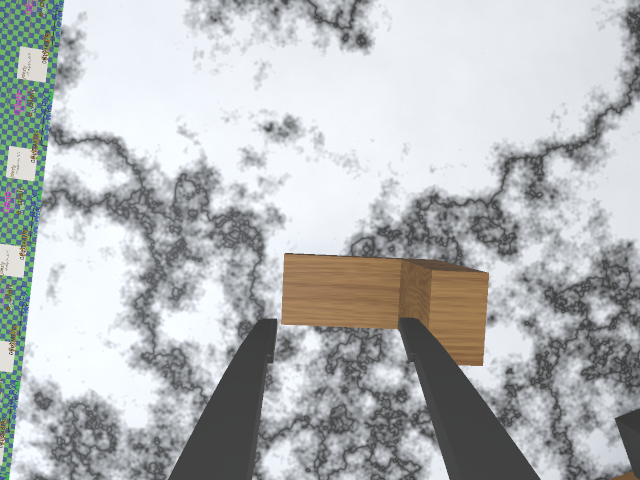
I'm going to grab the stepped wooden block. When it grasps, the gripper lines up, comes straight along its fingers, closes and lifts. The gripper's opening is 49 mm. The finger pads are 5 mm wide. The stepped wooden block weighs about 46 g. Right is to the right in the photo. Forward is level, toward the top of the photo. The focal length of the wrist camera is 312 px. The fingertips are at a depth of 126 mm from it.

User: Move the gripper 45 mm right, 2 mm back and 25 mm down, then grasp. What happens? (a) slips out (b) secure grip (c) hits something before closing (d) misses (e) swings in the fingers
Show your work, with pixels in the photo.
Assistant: Open fingertips: (376, 310) and (475, 309)
Their height above the table: 33 mm
Way in: clear.
The fingers overlap it by 27 mm from their tips.
Width at the pads: 24 mm
Once gripped, the pads press on it head-on.
Weight: about 46 g
Center of mass: (401, 298)
The pads can hold that.
Answer: b

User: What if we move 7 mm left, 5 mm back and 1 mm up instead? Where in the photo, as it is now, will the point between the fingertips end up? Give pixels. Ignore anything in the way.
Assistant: (319, 336)

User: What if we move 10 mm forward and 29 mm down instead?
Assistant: (333, 283)
